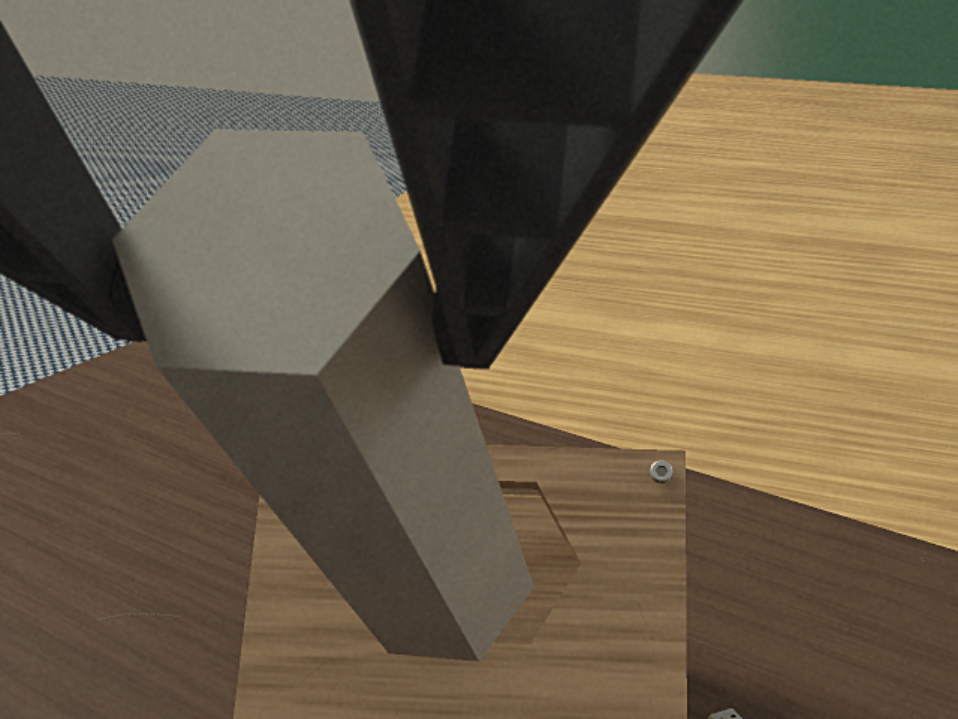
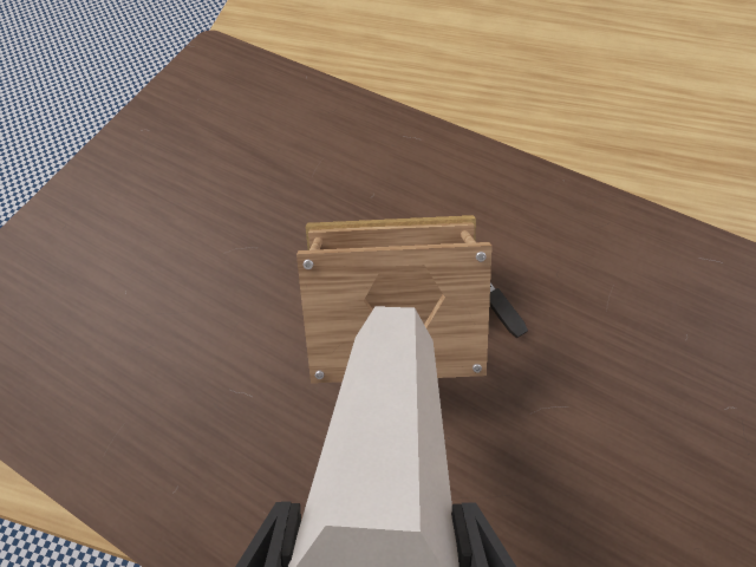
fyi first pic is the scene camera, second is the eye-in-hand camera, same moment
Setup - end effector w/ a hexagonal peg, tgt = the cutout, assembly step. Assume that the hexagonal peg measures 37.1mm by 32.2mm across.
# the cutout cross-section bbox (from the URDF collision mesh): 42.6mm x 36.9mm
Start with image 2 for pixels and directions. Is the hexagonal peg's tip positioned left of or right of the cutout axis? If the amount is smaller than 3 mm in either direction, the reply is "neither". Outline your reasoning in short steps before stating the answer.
Tip at (394, 338), cutout at (404, 299)
Gap along the axis ≈ 24.5 mm
Pushed straight in, it lands at (392, 317)
Its miss has a component of 14.1 px left
Scale that way ≈ 1.91 px/mm
Offset = 14.1 / 1.91 = 7.4 mm
Answer: Left
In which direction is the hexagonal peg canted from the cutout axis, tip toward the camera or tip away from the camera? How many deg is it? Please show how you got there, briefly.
Tip at (394, 338)
50 mm back along its center line: (389, 391)
If it were straight, that would be at (399, 400)
The difference has a component of 9.6 px toward the camera
At about 2.26 px/mm, that's 9.6 / 2.26 = 4.2 mm
Its tail end leans asin(4.2 / 50) = 5° that way, so its tip points away from the camera
Answer: 5° away
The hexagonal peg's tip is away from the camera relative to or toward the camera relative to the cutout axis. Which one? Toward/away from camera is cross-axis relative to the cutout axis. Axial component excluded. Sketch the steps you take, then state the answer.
Image 2: tip at (394, 338), cutout at (404, 299)
Image 1: tip at (444, 579), cutout at (486, 559)
Let g be the gap along the axis, d the offset away from image 2's camera, and s the offset to the right in image 2
s ≈ -7.4 mm
In image 2 it looks 18.0 mm out along the axis: 0.39 g + 0.92 d + 0.04 s = 18.0
In image 1 it looks -1.6 mm out along the axis: 0.23 g - 0.95 d - 0.23 s = -1.6
Solving: g = 24.6 mm, d = 9.4 mm
Answer: Away
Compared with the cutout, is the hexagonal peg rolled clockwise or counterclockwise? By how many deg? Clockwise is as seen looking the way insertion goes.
3° clockwise
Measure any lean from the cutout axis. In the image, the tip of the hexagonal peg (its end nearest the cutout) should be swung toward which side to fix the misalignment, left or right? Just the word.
left
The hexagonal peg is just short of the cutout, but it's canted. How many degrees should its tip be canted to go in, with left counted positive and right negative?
+4°
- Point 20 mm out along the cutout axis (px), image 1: (480, 538)
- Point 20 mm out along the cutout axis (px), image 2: (406, 315)
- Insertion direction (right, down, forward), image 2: [-0.01, -0.35, 0.94]
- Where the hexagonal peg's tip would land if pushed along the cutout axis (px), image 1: (454, 602)
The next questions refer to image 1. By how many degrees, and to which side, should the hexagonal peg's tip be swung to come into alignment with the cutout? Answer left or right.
4 degrees, left
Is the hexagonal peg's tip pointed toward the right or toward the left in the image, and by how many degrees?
Toward the right, 4°
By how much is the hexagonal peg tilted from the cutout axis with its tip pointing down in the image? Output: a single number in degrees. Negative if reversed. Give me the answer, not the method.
5
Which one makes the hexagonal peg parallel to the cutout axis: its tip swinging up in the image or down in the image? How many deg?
5° up
